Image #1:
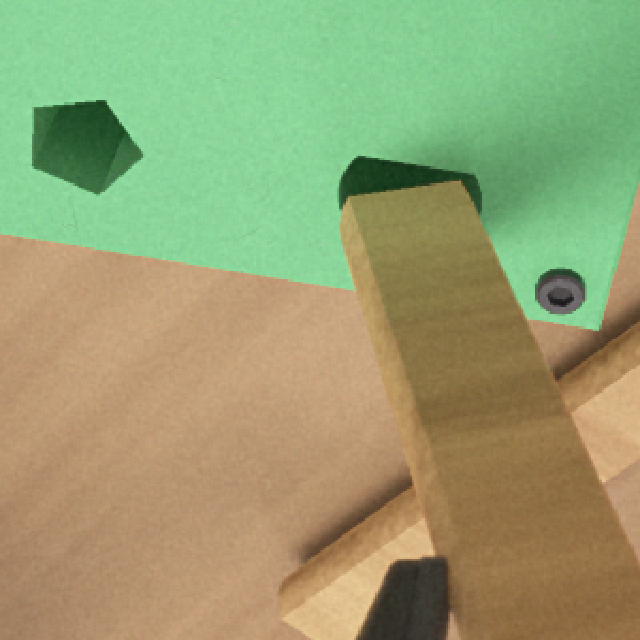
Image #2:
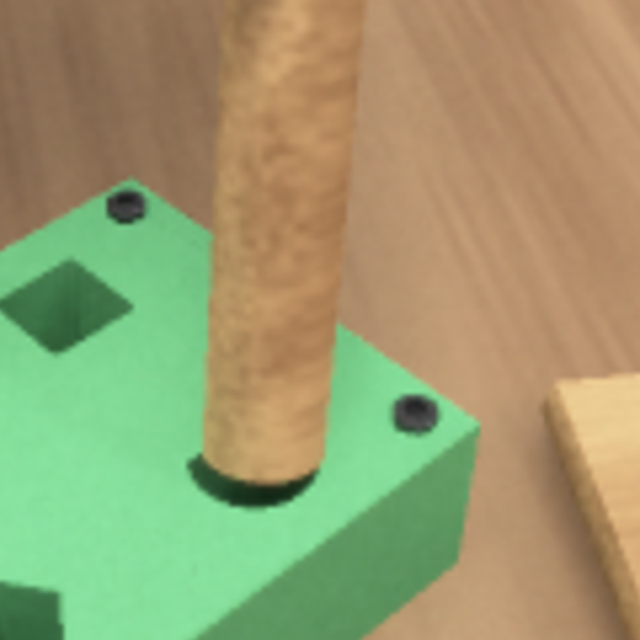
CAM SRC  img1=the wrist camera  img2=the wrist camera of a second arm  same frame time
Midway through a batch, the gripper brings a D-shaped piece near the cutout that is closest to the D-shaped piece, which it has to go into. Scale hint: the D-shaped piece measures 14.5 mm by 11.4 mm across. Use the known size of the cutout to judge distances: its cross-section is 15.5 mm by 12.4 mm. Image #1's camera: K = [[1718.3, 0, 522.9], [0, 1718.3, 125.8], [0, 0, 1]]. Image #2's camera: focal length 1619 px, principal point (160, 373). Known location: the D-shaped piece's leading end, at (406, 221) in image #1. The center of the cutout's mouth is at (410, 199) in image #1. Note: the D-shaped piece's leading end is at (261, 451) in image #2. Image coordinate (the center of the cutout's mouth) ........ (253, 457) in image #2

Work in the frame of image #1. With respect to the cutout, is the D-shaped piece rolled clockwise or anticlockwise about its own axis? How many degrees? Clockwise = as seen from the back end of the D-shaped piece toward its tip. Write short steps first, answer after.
Across its tip, its midline runs from (343, 230) to (468, 211)
Matched to the cutout, that would run from (344, 218) to (467, 223)
So it's rolled about 12° anticlockwise
So: anticlockwise, 12°
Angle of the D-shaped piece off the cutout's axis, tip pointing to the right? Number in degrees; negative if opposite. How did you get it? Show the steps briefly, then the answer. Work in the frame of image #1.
Tip at (406, 221)
50 mm back along its center line: (514, 506)
If it were straight, that would be at (354, 581)
The difference has a component of 146.1 px to the right
At about 12.28 px/mm, that's 146.1 / 12.28 = 11.9 mm
Its back end leans asin(11.9 / 50) = 14° that way, so its tip points to the left
So: -14
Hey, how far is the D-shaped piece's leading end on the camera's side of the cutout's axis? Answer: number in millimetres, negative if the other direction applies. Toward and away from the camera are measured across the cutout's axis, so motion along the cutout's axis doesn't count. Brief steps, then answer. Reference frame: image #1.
Image #1: tip at (406, 221), cutout at (410, 199)
Image #2: tip at (261, 451), cutout at (253, 457)
Let g be the gap along the axis, d the offset away from image #1's camera, and s the offset to the right in image #1
s ≈ -0.1 mm
In image #1 it looks 2.3 mm out along the axis: 0.58 g + 0.81 d = 2.3
In image #2 it looks 0.7 mm out along the axis: 0.67 g - 0.52 d + 0.54 s = 0.7
Solving: g = 2.1 mm, d = 1.3 mm
So: -1.3
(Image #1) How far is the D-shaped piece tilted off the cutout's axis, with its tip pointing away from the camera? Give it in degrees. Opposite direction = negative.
10
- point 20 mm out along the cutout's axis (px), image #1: (393, 319)
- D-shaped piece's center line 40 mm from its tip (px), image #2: (283, 116)
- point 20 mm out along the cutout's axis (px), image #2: (255, 332)
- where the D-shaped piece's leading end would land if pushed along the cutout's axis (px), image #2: (260, 463)
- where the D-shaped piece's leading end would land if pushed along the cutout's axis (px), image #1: (408, 209)
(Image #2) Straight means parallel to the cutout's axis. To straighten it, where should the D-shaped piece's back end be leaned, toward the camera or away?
It should be leaned toward the camera.
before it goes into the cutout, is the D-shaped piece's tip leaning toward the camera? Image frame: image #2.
yes
